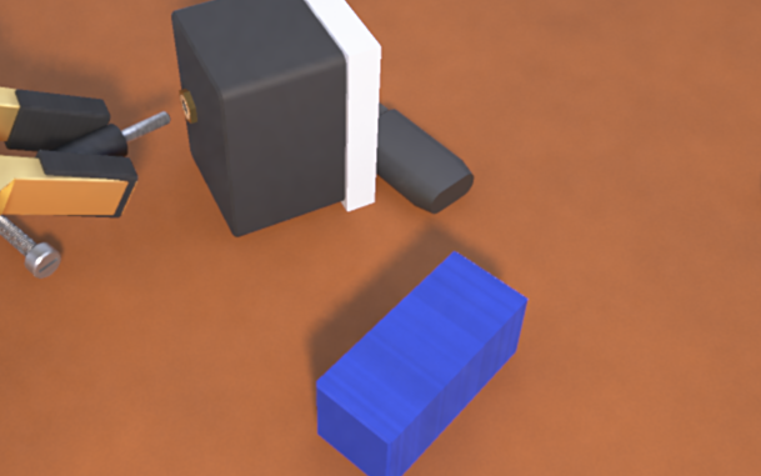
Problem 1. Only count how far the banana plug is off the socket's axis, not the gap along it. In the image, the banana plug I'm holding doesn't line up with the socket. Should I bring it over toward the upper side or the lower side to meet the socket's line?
upper

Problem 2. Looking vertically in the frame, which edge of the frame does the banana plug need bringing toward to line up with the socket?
The top edge

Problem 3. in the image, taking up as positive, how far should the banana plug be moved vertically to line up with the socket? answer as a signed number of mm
+1.3 mm

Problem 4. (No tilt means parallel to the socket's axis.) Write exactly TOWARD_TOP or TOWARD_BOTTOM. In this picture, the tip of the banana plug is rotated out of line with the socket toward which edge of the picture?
TOWARD_TOP

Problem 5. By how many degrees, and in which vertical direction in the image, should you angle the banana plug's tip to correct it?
7° down

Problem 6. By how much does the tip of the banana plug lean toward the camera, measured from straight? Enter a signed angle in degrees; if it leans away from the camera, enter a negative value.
-20°
